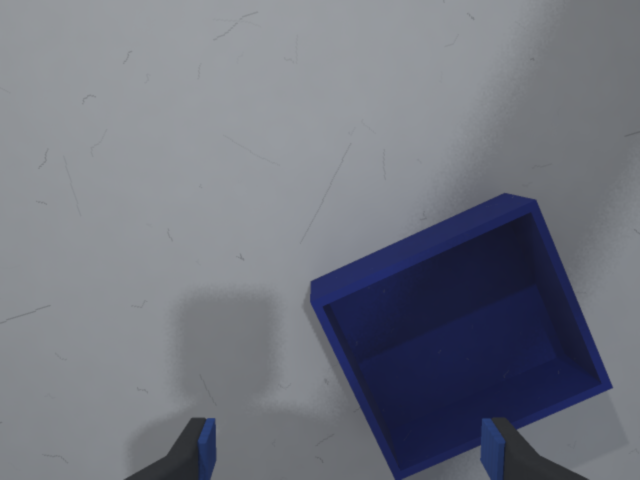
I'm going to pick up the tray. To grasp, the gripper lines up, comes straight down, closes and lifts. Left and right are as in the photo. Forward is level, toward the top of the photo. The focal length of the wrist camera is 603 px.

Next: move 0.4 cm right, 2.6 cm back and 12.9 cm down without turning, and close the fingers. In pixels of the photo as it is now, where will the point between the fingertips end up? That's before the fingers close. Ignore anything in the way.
(340, 365)

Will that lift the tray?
Yes.
